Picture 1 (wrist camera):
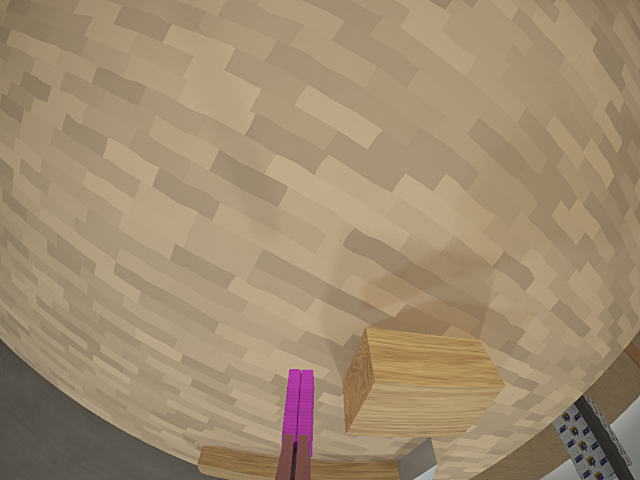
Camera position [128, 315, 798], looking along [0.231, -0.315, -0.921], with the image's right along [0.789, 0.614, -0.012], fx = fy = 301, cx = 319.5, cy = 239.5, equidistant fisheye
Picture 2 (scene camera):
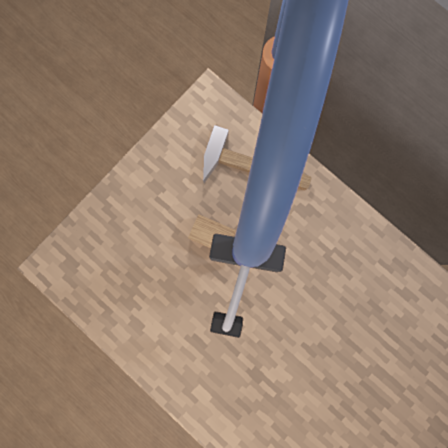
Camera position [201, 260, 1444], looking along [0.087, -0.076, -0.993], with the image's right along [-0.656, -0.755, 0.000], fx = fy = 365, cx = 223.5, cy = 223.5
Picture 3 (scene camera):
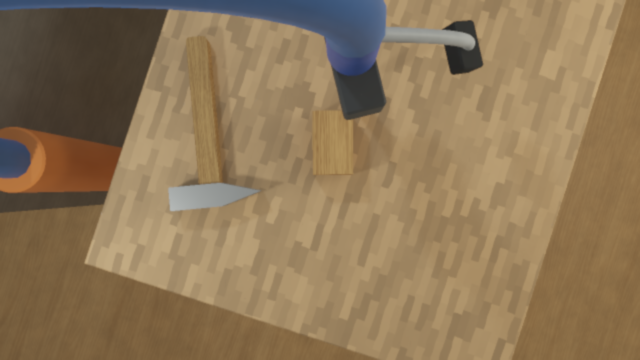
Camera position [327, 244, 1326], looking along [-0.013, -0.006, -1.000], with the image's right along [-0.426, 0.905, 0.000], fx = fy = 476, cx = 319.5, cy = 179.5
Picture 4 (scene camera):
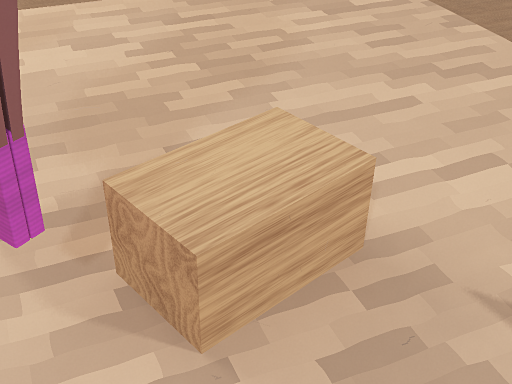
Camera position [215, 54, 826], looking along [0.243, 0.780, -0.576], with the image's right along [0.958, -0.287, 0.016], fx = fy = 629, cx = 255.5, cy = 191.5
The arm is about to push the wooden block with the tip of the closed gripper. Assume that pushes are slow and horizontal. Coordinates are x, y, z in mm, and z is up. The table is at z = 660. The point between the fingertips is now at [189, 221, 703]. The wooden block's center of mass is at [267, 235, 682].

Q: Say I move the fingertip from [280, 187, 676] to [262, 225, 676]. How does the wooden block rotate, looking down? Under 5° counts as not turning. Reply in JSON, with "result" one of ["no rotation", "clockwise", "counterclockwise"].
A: {"result": "clockwise"}
